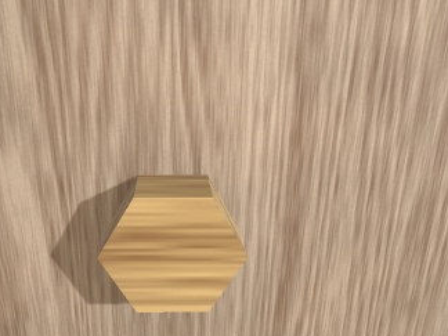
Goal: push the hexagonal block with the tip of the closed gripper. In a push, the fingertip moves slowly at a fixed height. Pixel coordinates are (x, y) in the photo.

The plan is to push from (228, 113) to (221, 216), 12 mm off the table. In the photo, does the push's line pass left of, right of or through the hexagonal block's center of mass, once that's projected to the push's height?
Right of it

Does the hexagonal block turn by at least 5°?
Yes
